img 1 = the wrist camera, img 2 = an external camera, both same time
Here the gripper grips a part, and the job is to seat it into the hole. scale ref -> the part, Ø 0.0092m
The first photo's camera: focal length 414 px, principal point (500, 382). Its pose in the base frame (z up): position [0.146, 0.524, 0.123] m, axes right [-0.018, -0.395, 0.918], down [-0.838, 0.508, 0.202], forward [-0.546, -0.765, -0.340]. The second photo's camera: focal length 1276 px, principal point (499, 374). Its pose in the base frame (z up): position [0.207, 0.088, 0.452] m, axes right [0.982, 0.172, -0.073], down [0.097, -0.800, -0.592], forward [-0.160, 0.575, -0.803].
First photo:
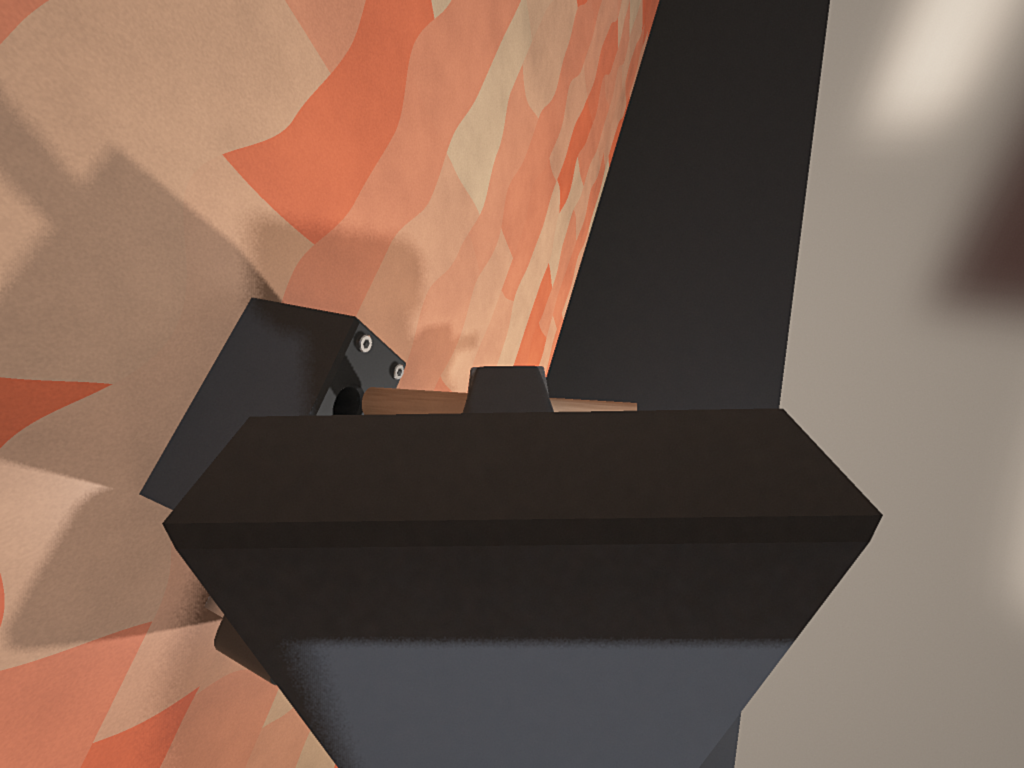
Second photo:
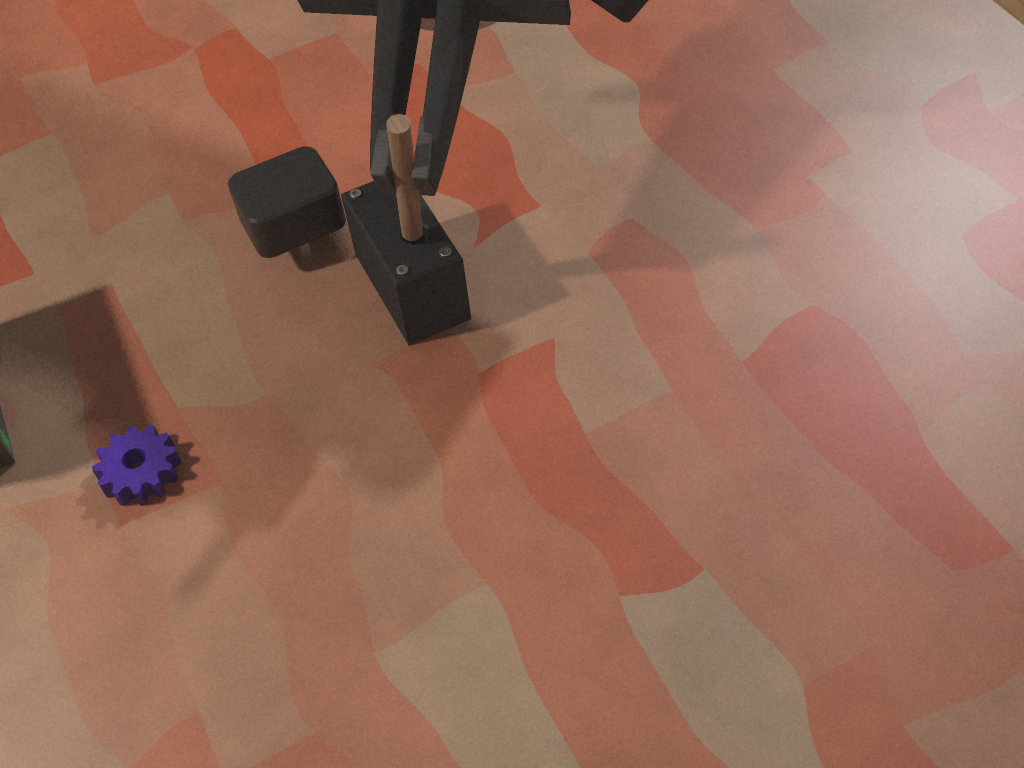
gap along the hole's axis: 4.7 mm
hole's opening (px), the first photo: (349, 406)
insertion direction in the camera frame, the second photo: [0.07, 0.59, 0.80]

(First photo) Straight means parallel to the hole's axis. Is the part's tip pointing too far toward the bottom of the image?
Yes

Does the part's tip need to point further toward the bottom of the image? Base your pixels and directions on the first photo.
No
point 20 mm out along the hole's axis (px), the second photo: (409, 201)
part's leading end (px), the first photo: (371, 402)
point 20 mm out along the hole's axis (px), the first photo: (407, 422)
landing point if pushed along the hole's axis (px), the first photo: (358, 399)
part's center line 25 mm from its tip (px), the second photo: (408, 198)
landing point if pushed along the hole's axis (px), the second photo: (413, 239)

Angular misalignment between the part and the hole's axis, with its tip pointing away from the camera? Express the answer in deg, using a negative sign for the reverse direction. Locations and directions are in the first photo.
-3

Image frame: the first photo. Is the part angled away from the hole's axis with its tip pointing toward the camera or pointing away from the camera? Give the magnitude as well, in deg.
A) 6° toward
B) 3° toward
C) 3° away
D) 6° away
B
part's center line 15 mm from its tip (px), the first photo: (417, 405)
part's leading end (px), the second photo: (412, 232)
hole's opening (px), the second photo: (415, 233)

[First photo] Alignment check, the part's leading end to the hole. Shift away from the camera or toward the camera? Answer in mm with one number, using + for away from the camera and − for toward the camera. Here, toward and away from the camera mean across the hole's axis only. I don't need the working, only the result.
-2.7

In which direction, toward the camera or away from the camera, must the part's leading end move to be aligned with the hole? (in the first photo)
toward

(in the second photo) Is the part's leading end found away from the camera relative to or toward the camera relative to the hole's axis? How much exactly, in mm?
3.6 mm toward

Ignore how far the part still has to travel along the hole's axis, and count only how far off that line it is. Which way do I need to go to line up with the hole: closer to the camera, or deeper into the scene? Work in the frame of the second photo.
Deeper into the scene.

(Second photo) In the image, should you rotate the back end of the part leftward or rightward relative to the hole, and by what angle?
Leftward, 2°
